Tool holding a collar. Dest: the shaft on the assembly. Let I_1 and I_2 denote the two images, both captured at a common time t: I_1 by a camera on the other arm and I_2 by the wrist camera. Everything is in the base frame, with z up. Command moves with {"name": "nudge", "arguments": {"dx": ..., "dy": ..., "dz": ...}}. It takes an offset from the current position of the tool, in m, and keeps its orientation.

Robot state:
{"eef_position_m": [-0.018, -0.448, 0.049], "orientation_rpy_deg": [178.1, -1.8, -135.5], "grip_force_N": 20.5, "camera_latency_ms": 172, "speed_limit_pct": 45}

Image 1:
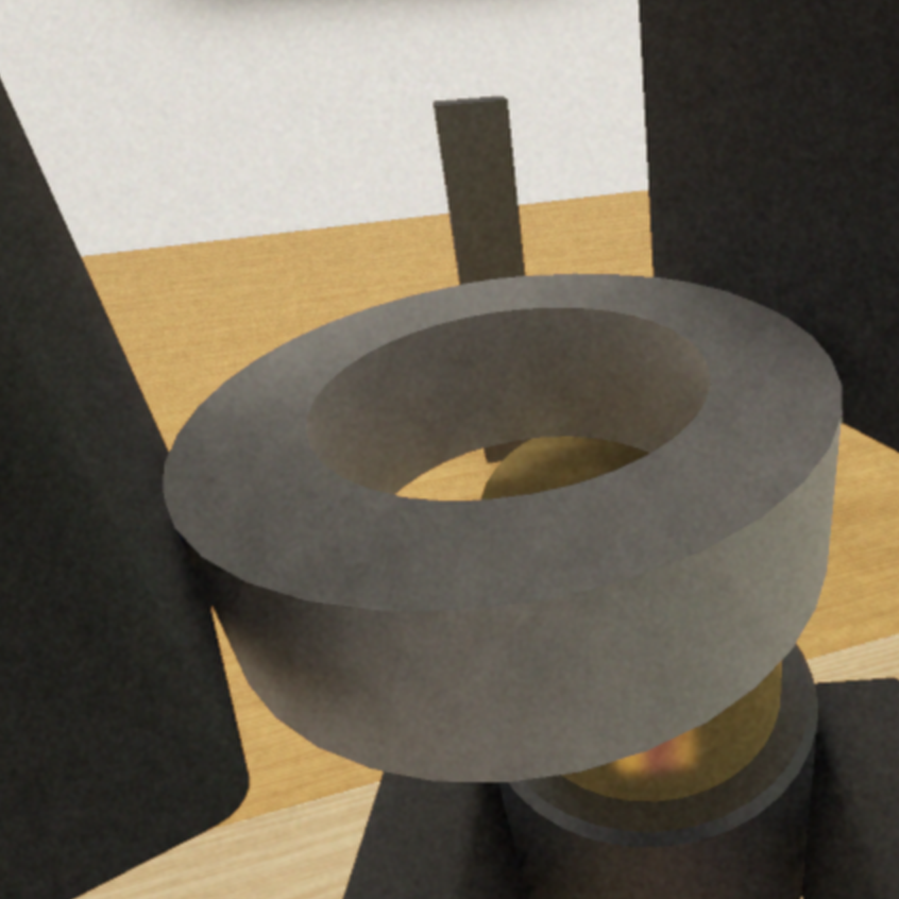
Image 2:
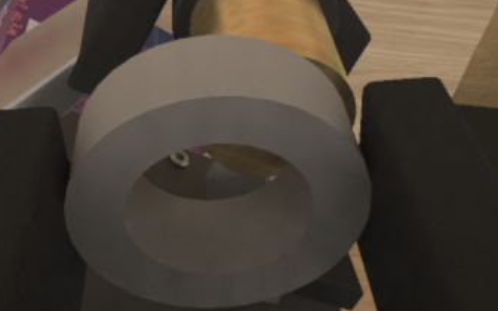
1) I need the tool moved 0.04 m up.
{"name": "nudge", "arguments": {"dx": 0.000, "dy": 0.000, "dz": 0.040}}
